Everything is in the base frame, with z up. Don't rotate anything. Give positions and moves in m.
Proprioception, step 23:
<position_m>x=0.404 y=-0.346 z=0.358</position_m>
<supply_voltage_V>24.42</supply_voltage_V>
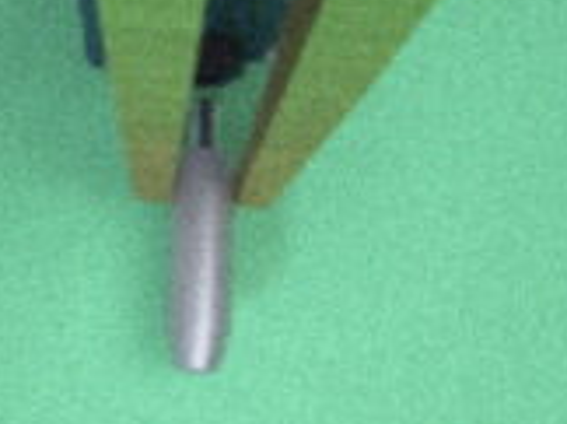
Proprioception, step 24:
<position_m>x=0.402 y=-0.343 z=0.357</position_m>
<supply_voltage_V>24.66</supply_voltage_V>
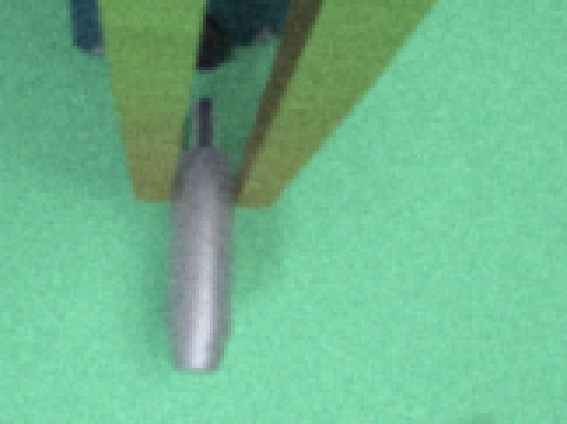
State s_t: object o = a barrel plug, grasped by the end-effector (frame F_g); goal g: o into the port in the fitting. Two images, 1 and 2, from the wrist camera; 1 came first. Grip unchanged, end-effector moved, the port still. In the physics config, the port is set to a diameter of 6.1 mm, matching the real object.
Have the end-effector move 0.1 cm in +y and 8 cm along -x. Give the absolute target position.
x=0.322 y=-0.342 z=0.357
